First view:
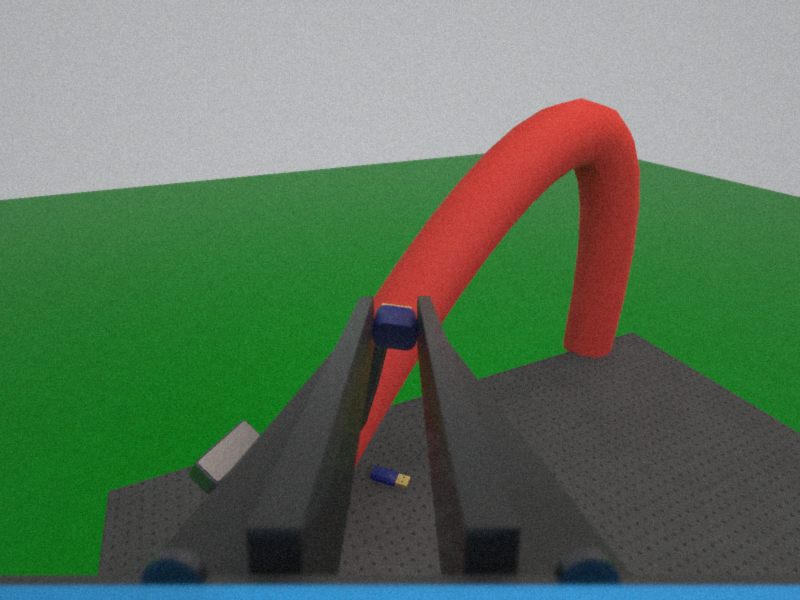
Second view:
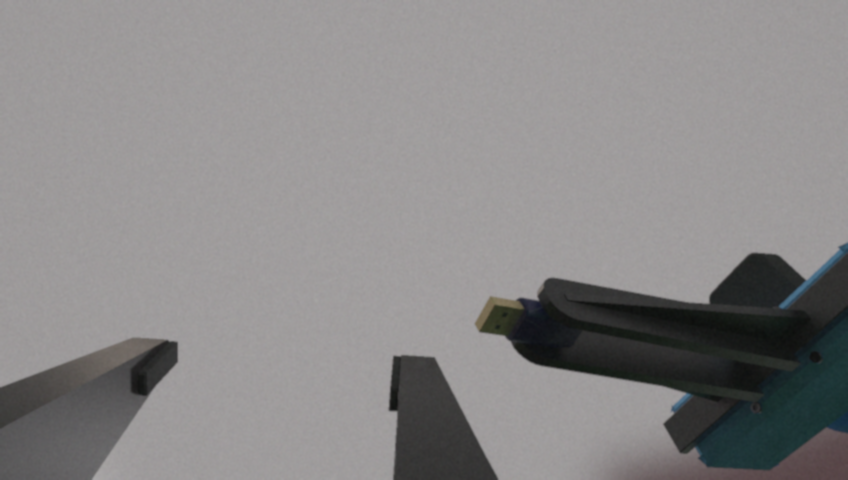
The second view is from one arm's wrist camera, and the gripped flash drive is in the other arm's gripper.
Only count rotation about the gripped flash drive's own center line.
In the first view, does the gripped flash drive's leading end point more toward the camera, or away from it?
away

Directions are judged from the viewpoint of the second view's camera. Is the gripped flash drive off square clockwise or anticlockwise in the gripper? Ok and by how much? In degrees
anticlockwise, 7.9°

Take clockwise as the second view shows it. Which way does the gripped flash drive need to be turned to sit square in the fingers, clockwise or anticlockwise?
clockwise
